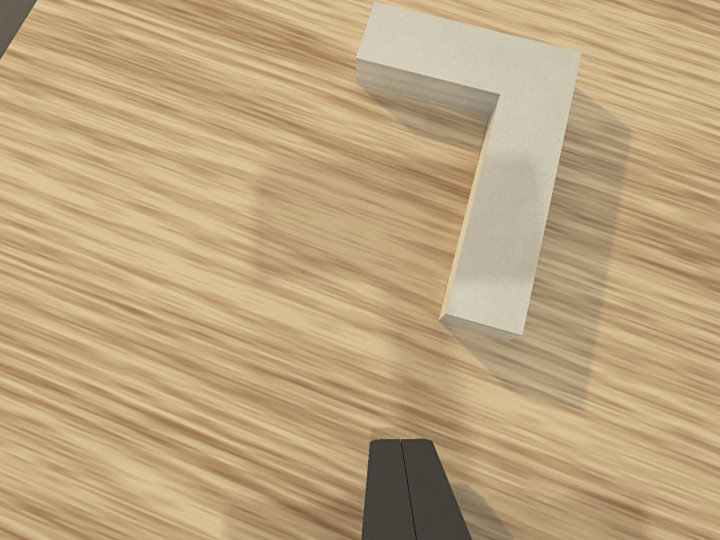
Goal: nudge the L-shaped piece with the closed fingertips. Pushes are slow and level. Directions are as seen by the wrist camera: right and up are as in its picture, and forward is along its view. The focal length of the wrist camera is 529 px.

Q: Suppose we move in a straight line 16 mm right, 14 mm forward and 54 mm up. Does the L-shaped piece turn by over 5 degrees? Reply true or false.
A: false
